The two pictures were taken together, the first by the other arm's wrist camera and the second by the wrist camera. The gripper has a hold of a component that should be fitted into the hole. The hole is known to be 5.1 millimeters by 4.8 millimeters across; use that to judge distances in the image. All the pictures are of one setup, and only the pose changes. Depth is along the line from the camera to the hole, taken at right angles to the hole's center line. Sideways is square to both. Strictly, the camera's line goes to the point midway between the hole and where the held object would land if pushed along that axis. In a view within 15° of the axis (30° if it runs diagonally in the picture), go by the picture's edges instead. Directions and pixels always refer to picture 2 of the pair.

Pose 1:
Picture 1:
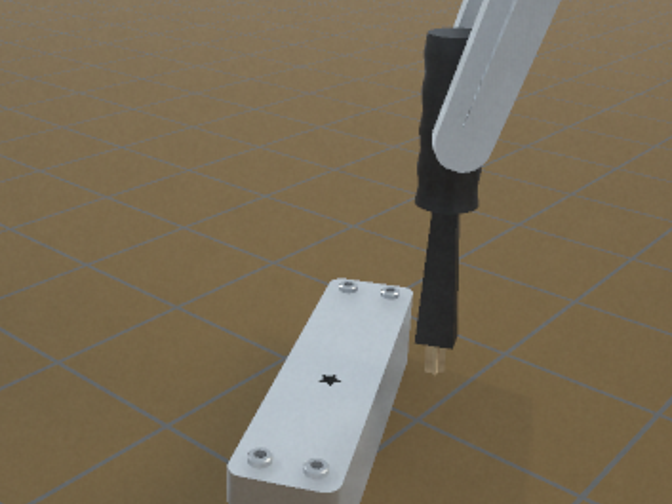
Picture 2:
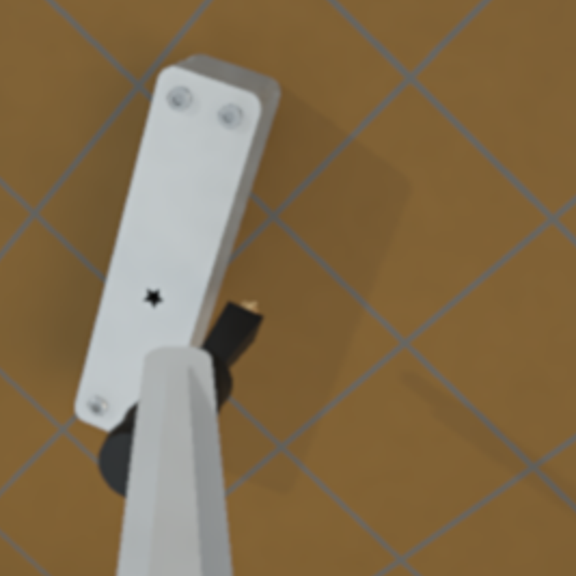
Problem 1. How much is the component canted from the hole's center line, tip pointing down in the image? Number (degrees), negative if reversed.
2
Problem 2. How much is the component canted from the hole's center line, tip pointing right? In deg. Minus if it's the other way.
1
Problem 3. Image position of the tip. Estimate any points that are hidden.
(250, 308)
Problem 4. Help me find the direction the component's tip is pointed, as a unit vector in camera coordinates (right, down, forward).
[0.30, -0.36, 0.88]

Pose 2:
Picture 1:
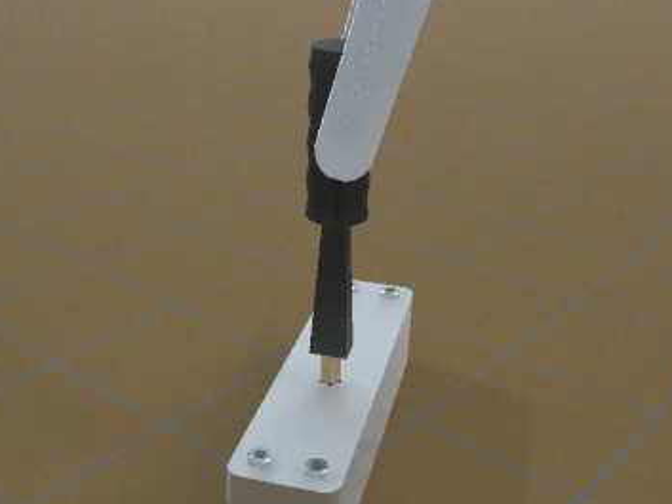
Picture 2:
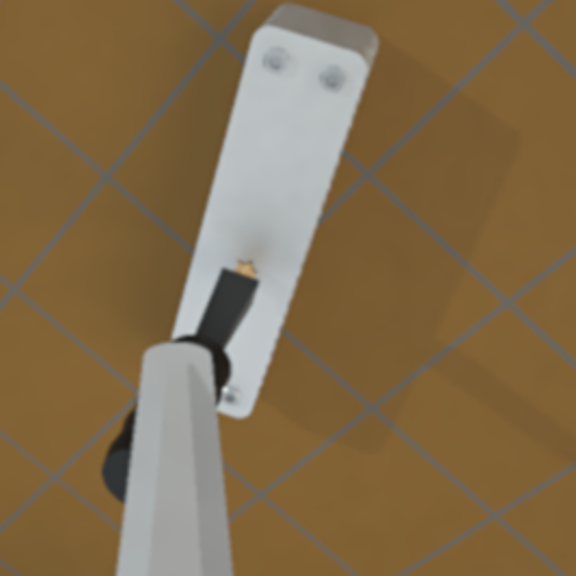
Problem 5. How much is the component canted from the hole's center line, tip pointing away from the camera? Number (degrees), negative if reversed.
0
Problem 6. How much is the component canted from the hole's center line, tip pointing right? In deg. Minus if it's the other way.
0
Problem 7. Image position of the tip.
(245, 270)
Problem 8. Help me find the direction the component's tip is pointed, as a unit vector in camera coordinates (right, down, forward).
[0.28, -0.50, 0.82]

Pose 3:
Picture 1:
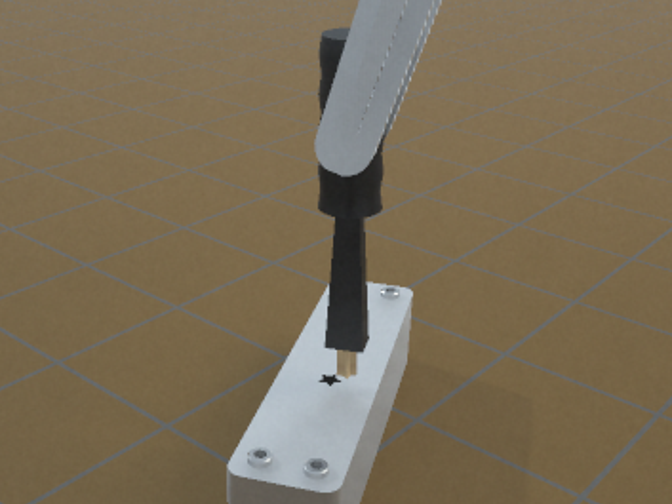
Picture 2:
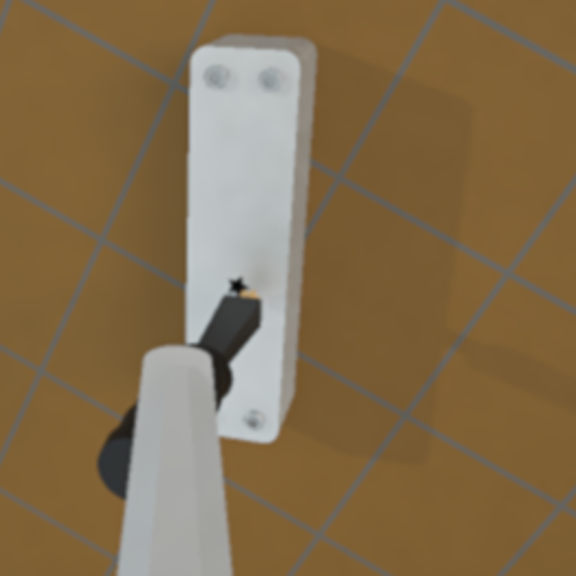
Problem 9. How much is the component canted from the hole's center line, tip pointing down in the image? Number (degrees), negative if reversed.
-1
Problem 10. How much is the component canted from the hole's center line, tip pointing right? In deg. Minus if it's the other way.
1
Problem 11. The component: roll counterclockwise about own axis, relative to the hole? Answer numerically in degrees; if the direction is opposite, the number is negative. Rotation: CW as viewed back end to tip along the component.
0
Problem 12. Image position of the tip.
(251, 297)
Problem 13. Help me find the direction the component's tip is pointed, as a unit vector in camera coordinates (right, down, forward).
[0.30, -0.40, 0.86]

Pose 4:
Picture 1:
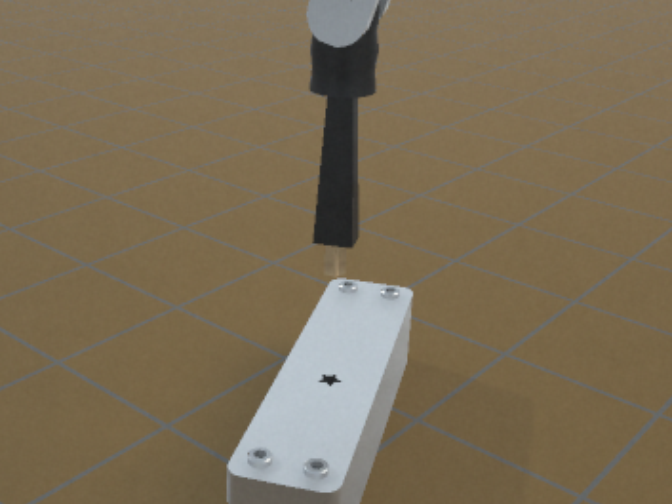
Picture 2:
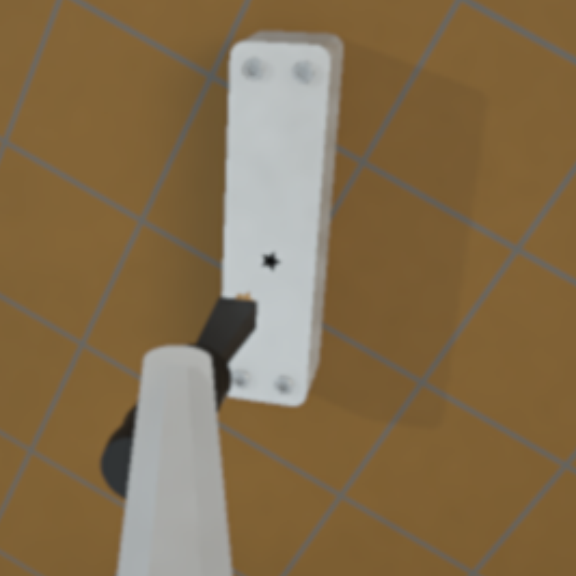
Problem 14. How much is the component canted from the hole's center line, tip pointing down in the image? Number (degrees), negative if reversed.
0
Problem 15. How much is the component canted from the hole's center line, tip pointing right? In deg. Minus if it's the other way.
0
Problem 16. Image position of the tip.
(246, 299)
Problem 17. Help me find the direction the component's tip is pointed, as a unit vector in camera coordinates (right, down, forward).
[0.28, -0.39, 0.87]

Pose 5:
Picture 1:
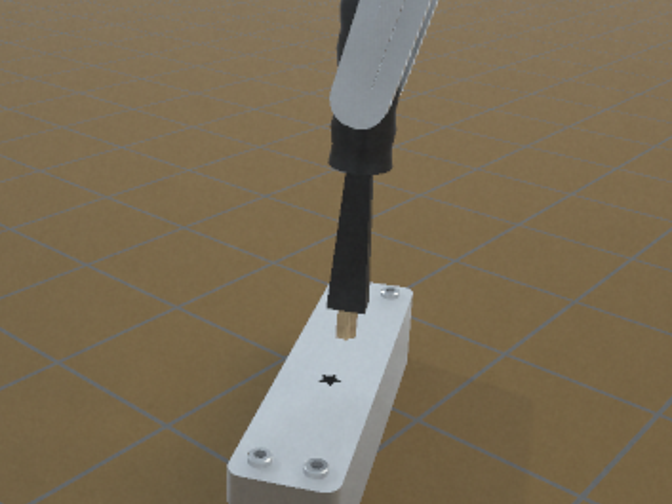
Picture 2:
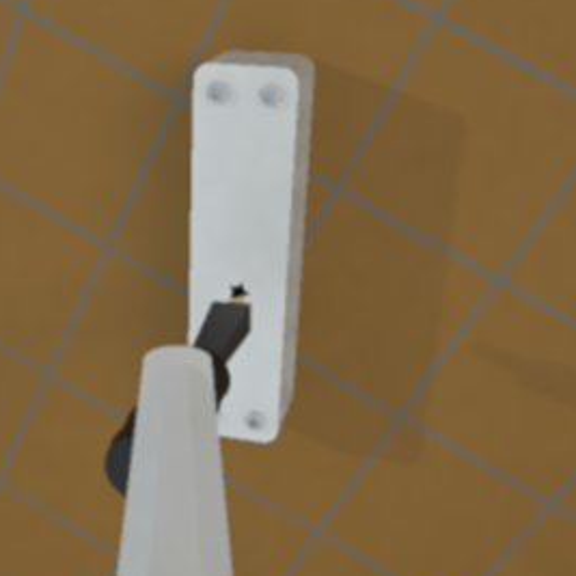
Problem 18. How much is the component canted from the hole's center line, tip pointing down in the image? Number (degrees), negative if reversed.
1
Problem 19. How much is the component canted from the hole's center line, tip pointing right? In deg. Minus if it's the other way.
-2
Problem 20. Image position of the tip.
(239, 303)
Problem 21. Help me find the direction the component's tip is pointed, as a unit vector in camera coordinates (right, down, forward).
[0.25, -0.38, 0.89]

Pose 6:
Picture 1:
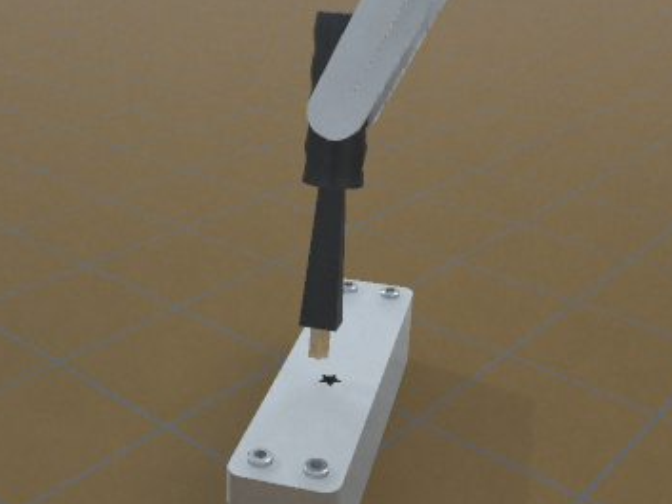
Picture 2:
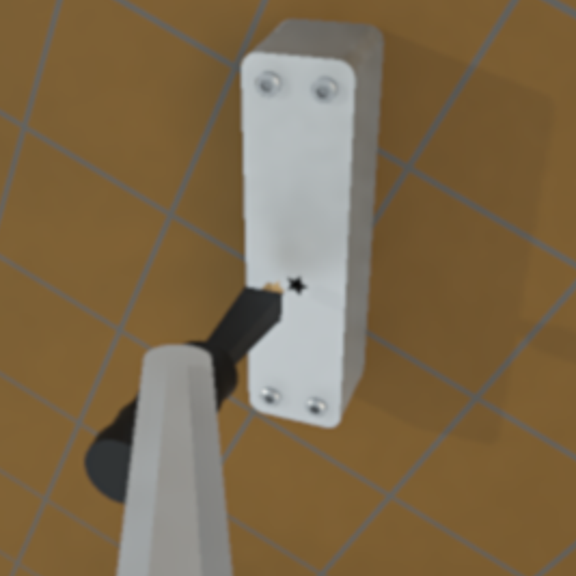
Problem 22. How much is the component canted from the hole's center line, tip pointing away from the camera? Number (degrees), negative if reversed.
8
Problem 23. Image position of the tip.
(275, 288)
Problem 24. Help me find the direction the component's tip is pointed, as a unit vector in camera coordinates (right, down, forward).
[0.40, -0.43, 0.81]
